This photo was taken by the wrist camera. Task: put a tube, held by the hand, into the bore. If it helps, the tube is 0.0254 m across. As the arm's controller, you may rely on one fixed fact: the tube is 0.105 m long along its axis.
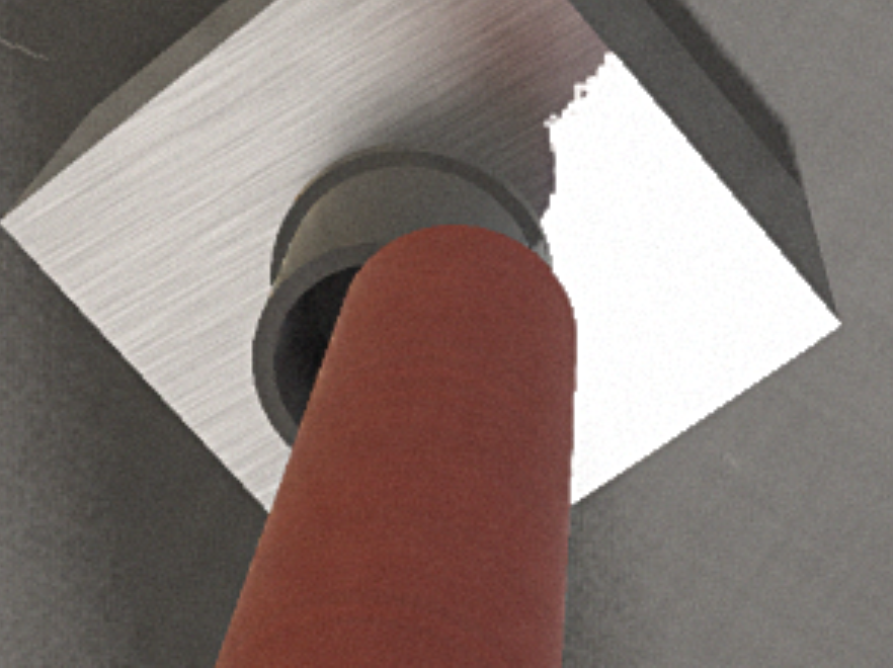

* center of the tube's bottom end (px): (459, 335)
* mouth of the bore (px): (389, 369)
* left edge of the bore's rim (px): (275, 343)
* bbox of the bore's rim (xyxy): [273, 262, 505, 472]
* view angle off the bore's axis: 30 degrees
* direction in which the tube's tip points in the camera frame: [0.09, -0.24, 0.97]
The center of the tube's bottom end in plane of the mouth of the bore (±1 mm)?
no
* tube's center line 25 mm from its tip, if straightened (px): (434, 468)
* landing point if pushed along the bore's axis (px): (462, 319)
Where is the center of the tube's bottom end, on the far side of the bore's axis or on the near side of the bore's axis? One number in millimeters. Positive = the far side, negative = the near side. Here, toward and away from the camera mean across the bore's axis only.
-7.9
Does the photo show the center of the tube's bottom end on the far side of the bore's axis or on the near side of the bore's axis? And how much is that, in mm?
near side, 7.9 mm
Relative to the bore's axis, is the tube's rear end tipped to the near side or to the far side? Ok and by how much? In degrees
near side, 1 degree
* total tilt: 1 degree
